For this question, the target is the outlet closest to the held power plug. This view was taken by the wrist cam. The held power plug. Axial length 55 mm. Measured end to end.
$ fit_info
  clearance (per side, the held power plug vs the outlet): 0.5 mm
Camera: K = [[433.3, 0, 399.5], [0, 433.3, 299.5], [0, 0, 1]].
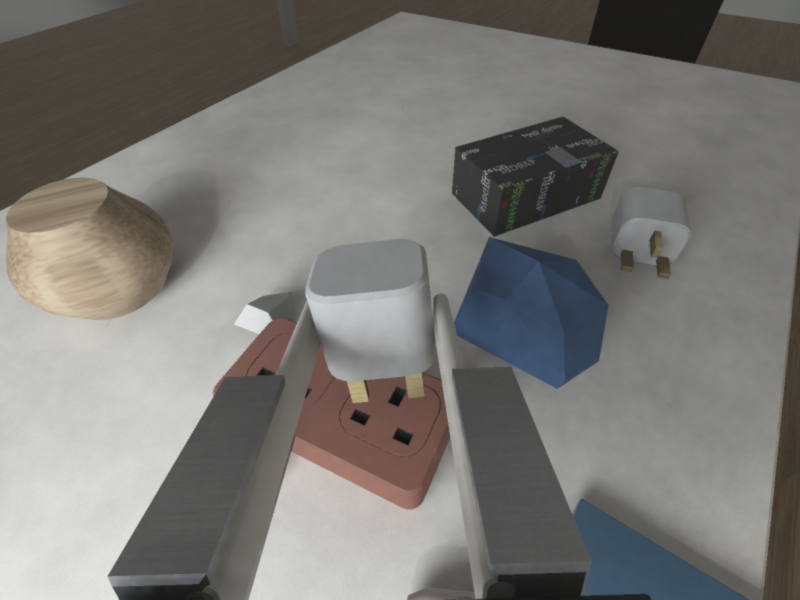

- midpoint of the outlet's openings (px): x=390, y=409
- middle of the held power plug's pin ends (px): x=389, y=378
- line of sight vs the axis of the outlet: 27°
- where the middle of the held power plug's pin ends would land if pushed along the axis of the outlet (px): x=392, y=413
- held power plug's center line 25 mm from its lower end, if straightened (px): x=386, y=343

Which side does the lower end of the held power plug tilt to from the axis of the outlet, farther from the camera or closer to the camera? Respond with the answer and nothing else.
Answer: closer

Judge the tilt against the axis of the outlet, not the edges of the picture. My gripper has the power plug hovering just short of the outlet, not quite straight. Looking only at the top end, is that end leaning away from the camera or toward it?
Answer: Away from the camera.

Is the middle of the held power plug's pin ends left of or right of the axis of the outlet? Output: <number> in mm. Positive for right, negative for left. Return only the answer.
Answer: 0.5

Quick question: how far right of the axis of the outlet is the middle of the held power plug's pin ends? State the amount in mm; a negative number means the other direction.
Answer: 0.5

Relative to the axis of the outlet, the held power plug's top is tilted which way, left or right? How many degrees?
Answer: 4° left

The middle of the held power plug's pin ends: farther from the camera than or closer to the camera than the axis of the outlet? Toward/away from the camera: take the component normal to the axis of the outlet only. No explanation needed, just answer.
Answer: closer

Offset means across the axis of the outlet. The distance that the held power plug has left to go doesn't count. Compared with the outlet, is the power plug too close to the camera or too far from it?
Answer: Too close

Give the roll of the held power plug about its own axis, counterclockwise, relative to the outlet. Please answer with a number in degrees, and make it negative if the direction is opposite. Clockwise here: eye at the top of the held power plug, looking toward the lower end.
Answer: 27
